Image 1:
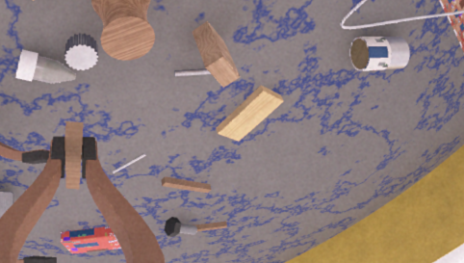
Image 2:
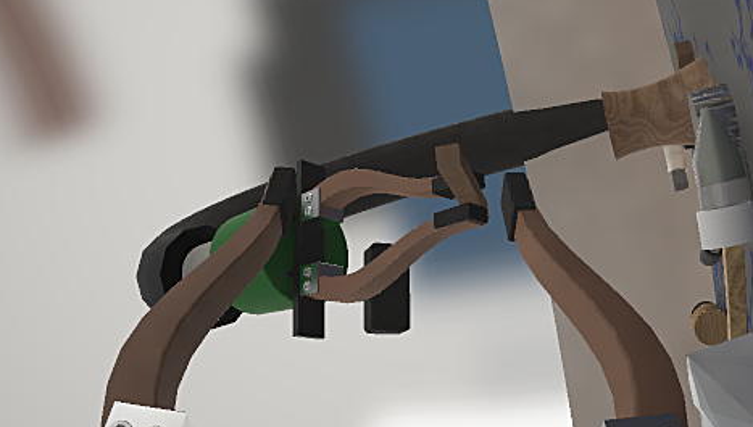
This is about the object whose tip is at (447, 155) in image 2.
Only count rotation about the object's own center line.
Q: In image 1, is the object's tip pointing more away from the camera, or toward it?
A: Away
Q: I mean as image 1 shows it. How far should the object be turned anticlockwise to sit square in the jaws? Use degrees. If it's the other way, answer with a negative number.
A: 2
